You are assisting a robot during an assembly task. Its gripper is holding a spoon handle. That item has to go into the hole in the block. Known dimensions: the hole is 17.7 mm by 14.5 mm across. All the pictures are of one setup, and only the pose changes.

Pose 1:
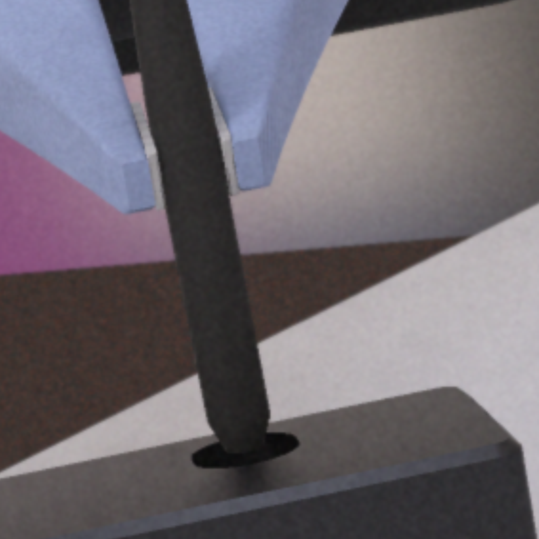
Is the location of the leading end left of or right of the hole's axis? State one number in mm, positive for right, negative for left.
0

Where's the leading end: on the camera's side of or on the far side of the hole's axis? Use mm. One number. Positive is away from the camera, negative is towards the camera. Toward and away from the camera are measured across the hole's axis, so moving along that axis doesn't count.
0

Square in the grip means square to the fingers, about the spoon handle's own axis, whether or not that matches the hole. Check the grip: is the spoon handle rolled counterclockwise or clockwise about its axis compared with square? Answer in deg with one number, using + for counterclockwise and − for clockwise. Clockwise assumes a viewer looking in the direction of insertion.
0.0

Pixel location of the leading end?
(244, 446)

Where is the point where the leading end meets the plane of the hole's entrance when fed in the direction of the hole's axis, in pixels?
(245, 450)

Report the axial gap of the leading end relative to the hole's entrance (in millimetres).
0 mm

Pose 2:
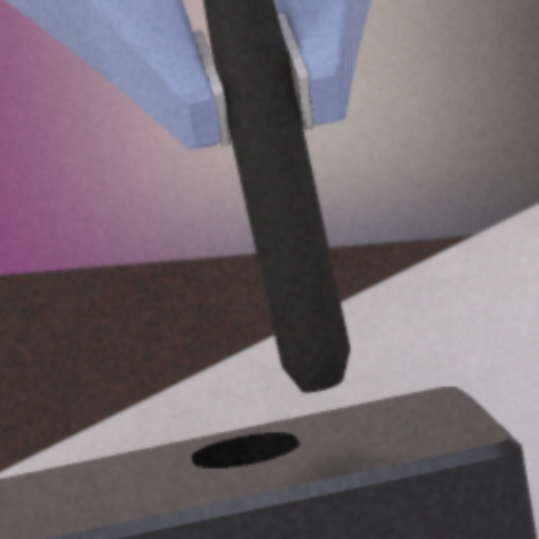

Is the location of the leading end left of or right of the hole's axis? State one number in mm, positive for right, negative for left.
12

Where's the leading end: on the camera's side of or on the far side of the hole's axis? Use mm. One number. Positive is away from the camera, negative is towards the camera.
2

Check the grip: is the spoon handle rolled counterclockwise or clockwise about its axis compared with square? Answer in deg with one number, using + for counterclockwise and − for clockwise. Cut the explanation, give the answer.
-28.8

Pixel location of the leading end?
(322, 386)

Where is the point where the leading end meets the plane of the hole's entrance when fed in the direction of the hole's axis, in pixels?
(330, 430)

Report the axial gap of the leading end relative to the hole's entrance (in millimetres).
6 mm

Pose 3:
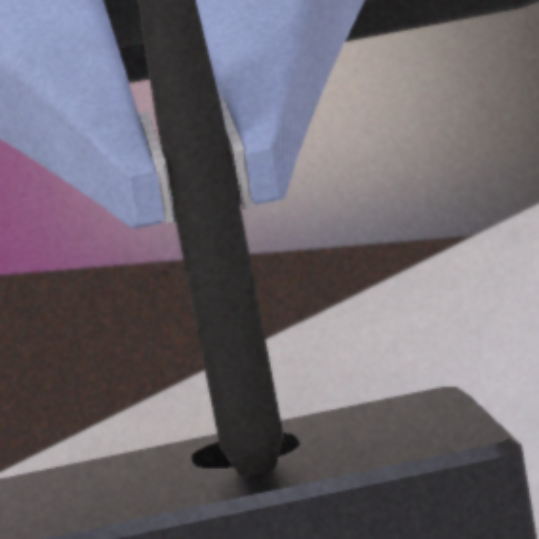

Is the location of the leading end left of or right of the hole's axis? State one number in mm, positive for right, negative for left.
1

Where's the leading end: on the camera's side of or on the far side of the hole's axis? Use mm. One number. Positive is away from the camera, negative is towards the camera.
-12

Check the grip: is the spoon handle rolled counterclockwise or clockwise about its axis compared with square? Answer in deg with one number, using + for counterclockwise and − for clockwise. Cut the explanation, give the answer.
-3.0

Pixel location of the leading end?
(256, 468)

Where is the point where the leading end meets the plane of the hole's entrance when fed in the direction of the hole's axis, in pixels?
(257, 469)

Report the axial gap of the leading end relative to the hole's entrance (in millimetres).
0 mm

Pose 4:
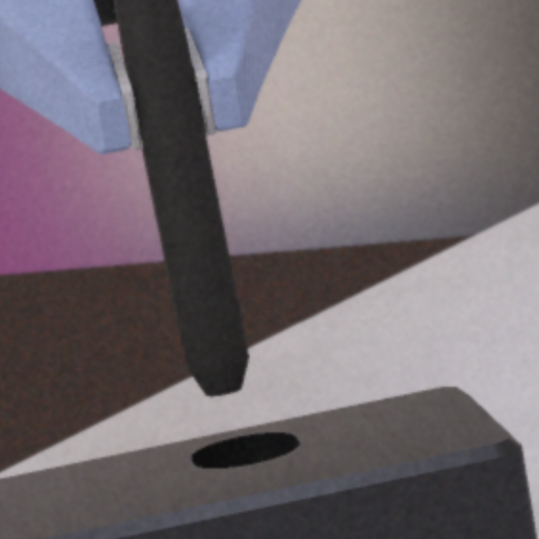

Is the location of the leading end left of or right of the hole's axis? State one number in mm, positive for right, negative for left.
-1

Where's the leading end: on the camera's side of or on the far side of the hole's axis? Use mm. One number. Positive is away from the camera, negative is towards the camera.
0

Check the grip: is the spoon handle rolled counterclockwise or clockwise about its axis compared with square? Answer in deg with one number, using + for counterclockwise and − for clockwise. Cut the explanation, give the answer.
0.0

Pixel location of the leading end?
(223, 390)

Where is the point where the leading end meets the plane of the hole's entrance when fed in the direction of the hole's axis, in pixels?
(235, 452)

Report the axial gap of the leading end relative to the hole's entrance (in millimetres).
9 mm

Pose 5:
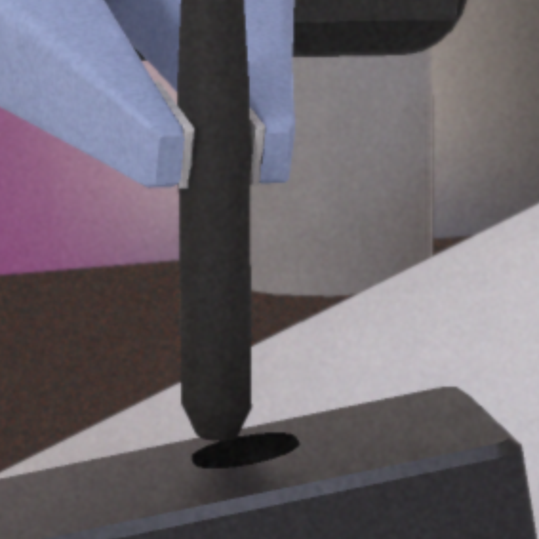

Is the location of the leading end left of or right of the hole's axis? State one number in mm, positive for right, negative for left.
-3

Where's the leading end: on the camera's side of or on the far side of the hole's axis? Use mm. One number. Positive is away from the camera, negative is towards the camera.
2

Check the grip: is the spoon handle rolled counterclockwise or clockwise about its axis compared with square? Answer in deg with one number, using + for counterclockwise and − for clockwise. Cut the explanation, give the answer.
0.0

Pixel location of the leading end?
(216, 435)

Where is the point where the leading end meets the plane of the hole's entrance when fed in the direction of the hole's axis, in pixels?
(219, 451)

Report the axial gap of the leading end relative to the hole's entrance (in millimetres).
2 mm

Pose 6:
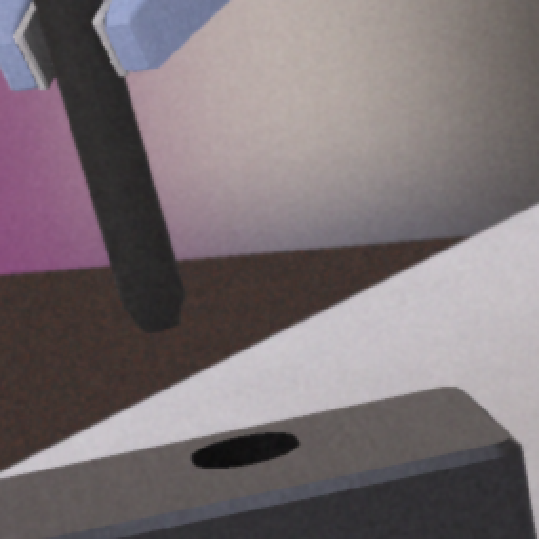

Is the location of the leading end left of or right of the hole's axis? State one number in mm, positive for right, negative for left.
-8

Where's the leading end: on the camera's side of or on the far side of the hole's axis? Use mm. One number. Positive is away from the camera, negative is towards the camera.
-1

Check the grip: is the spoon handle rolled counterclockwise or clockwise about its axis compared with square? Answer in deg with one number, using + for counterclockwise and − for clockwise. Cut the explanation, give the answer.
30.1

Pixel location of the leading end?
(160, 323)

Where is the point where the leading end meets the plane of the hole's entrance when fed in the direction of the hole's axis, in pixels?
(188, 462)

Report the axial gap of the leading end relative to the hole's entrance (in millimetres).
19 mm

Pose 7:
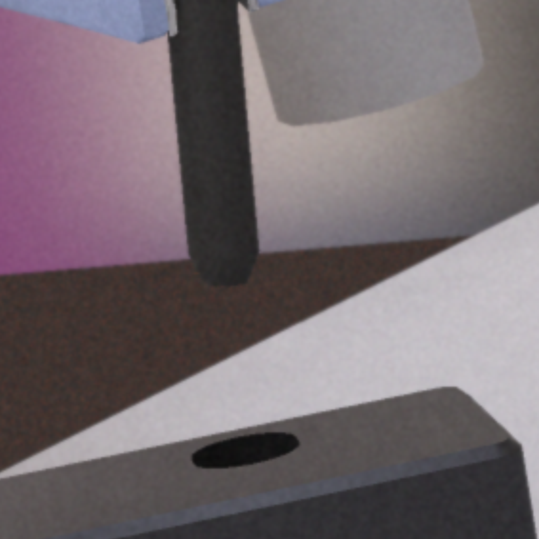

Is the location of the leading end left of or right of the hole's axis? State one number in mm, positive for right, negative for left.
2

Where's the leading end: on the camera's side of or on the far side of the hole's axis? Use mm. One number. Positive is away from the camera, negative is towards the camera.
0

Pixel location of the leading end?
(226, 283)

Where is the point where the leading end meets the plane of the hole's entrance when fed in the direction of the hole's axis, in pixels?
(258, 447)

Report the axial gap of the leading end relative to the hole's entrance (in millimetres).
23 mm

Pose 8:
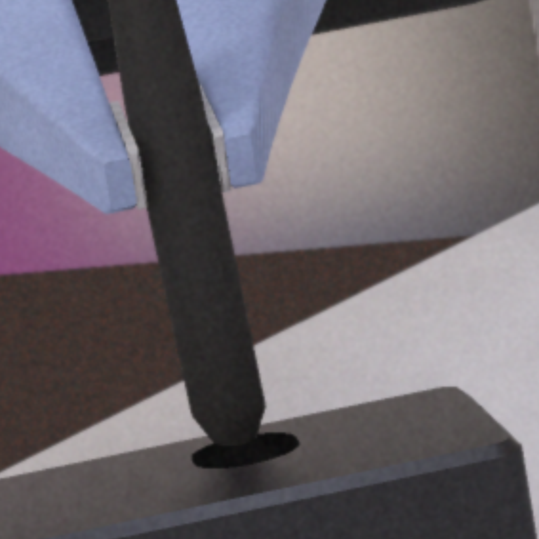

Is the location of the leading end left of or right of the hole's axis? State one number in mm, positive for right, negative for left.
-1

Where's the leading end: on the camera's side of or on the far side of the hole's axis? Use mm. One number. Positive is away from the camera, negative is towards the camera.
1

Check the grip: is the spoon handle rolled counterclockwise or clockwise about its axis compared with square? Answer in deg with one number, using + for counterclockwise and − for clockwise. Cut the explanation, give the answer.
25.6

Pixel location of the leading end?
(234, 438)

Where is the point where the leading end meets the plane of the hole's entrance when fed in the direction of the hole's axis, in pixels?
(236, 449)

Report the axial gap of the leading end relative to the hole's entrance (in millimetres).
2 mm
